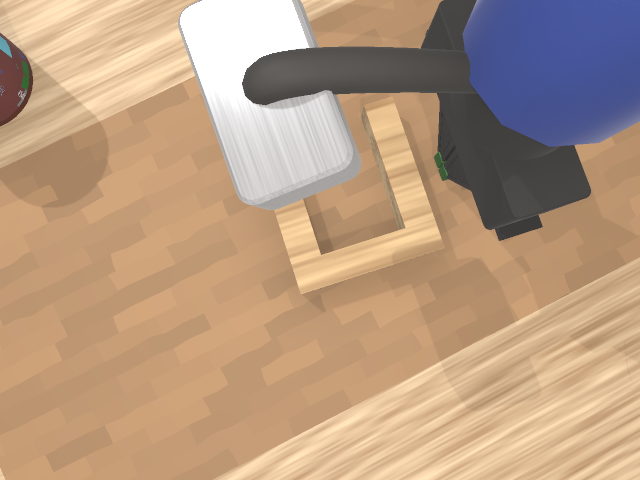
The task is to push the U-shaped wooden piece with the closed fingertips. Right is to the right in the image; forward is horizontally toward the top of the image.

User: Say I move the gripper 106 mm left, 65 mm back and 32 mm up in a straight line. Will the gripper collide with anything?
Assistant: Yes
